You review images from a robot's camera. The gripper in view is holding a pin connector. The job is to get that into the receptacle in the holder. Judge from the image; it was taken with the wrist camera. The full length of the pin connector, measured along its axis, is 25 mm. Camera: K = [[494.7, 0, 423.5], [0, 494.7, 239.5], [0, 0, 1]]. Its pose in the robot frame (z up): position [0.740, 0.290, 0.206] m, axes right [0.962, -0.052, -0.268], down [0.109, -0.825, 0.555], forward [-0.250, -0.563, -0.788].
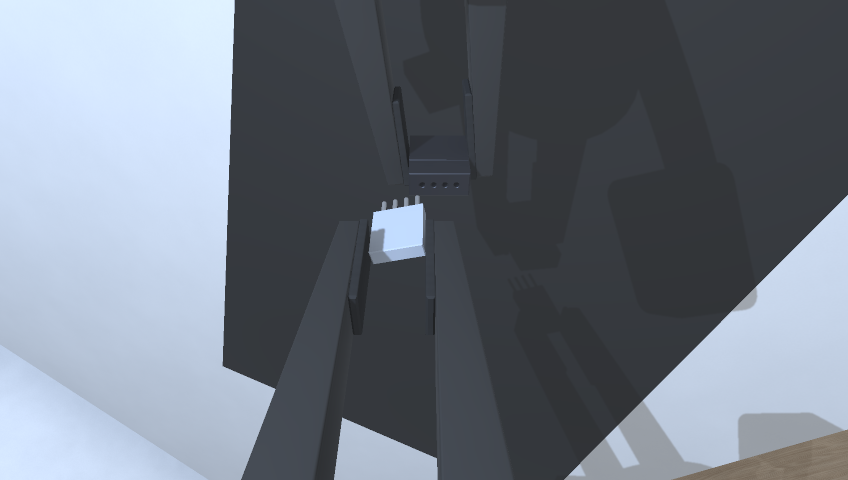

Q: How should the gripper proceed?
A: Twist the pin connector 13° clockwise, as seen from its rear end. Move the pin connector 12 mm to the right and 4 mm toward the viewer. Then push it straight in.

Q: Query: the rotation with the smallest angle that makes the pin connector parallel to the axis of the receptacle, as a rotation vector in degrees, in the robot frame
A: [0, 0, 0]

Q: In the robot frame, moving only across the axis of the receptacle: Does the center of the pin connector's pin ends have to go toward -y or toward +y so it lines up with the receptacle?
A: +y

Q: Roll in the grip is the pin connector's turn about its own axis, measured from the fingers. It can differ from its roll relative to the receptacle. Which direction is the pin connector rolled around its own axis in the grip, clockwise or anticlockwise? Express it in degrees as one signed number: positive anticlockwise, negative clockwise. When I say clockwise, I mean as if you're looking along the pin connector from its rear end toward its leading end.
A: +13

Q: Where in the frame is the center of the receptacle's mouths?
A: (439, 185)

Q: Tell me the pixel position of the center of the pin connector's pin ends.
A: (400, 200)

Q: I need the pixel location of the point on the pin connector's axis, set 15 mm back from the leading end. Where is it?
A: (398, 231)

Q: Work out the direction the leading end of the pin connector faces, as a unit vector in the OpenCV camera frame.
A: [0.00, -0.65, 0.76]

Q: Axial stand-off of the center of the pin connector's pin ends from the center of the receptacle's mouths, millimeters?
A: 2 mm

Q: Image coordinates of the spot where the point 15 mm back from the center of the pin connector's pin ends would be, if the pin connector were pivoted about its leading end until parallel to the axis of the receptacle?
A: (398, 231)

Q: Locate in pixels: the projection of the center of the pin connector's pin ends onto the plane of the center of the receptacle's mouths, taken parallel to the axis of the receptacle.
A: (401, 195)

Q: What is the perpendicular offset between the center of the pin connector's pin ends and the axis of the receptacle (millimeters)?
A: 13
